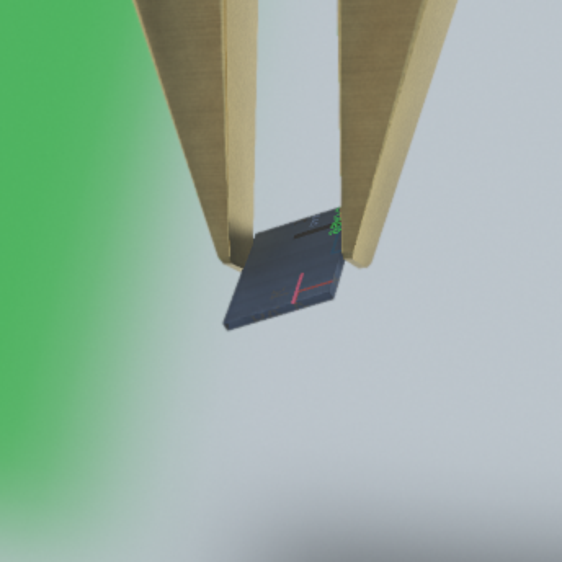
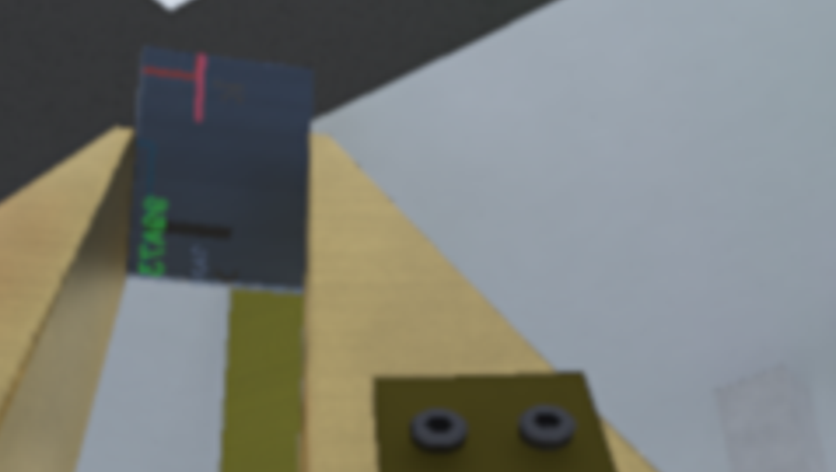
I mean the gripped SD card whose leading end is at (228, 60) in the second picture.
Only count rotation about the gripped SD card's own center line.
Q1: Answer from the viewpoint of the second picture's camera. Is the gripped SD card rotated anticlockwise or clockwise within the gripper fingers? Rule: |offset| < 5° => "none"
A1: Clockwise
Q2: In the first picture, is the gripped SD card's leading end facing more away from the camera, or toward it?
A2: Toward
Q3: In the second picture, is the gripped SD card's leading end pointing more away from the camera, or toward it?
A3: Away
